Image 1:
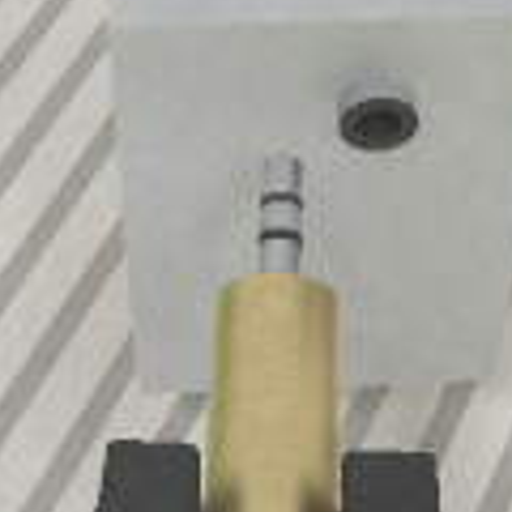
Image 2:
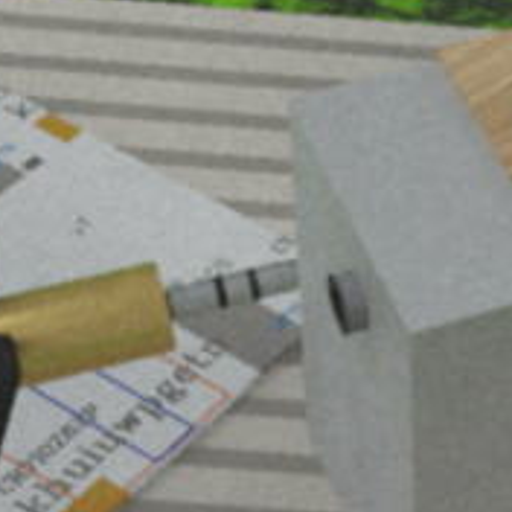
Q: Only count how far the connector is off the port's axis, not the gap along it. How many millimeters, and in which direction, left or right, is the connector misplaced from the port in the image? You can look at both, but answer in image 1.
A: 8 mm, left
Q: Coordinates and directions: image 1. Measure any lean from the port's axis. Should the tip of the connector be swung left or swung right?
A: It should be swung left.
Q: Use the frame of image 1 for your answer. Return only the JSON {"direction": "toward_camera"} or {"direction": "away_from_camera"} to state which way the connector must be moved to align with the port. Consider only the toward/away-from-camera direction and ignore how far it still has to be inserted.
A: {"direction": "toward_camera"}
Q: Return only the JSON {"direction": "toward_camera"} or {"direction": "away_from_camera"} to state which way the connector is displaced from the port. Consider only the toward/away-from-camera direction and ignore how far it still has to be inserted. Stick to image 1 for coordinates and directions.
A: {"direction": "away_from_camera"}
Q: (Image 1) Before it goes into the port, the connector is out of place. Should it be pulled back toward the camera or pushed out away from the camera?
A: Pulled back
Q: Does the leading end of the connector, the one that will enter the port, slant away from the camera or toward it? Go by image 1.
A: toward
